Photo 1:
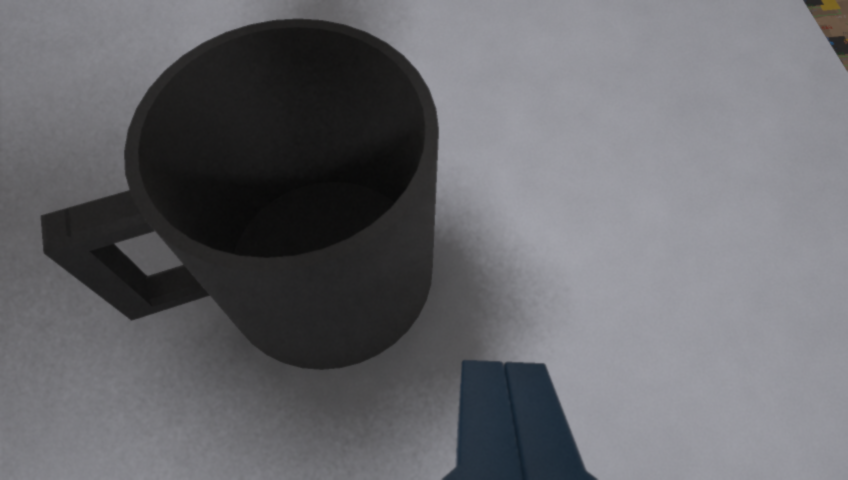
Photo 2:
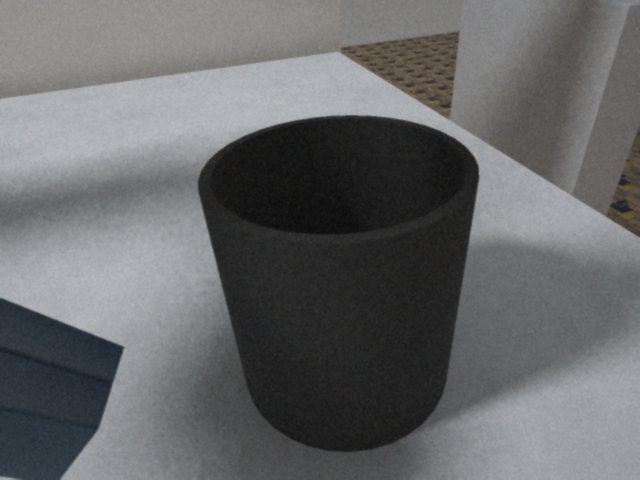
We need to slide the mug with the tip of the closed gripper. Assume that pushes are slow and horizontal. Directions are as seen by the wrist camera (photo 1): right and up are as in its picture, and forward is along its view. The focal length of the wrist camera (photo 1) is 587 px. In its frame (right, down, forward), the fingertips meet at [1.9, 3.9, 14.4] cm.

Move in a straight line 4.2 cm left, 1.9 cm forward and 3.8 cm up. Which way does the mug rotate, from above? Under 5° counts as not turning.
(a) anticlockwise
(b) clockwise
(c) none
c

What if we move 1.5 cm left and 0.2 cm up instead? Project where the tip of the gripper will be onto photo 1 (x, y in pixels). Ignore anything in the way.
[438, 391]

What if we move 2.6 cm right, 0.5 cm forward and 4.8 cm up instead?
[598, 206]

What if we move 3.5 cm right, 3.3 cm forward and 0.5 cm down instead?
[602, 387]
